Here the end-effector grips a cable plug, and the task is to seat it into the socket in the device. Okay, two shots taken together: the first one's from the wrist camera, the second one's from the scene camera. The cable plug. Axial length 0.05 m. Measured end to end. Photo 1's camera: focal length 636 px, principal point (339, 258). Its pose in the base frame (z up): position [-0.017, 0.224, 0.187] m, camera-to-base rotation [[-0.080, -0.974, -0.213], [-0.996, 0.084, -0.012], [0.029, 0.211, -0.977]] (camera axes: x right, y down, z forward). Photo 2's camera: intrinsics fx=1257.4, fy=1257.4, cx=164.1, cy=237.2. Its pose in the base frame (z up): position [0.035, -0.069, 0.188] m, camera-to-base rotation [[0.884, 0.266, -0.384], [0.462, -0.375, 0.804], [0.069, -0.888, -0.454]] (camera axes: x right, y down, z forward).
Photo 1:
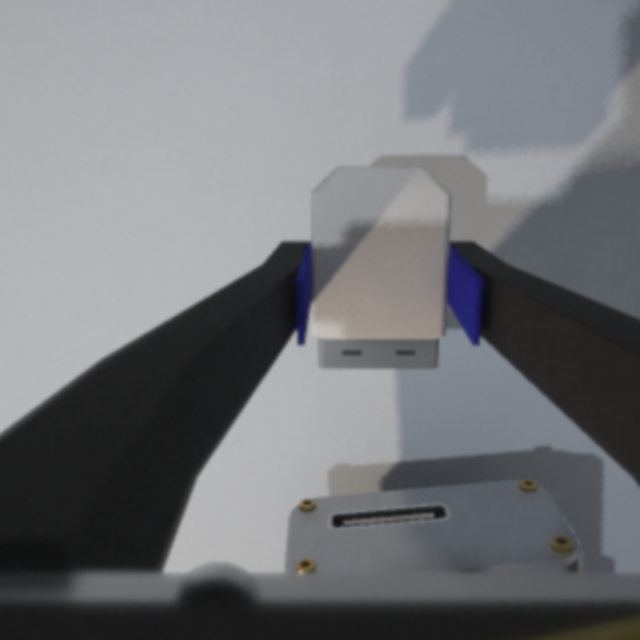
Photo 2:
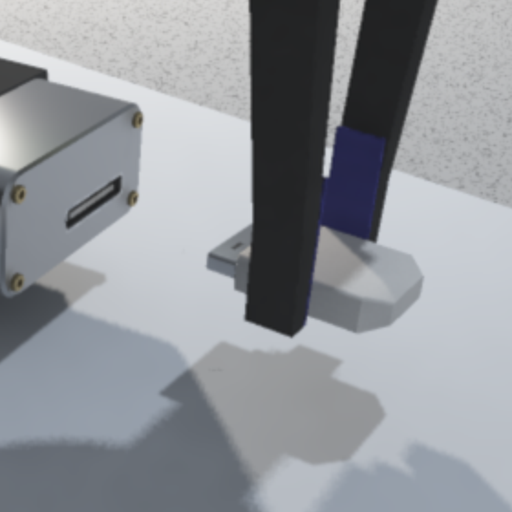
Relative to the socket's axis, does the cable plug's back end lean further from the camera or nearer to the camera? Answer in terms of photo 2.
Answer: Nearer
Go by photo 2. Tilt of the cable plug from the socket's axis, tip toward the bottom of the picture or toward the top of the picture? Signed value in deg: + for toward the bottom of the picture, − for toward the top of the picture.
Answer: -2
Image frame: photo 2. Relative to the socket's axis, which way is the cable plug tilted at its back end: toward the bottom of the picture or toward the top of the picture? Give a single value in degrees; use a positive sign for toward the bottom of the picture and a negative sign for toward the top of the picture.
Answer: 2
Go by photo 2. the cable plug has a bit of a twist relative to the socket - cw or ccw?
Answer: cw
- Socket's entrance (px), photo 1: (388, 516)
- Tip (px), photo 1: (377, 364)
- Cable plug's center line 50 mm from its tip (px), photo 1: (380, 169)
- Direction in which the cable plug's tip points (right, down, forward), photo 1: [0.00, 0.98, 0.21]
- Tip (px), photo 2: (234, 242)
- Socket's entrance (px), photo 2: (94, 201)
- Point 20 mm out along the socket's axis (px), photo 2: (156, 219)
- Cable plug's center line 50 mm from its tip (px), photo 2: (405, 299)
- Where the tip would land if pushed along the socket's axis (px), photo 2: (94, 201)
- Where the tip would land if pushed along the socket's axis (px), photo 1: (388, 516)
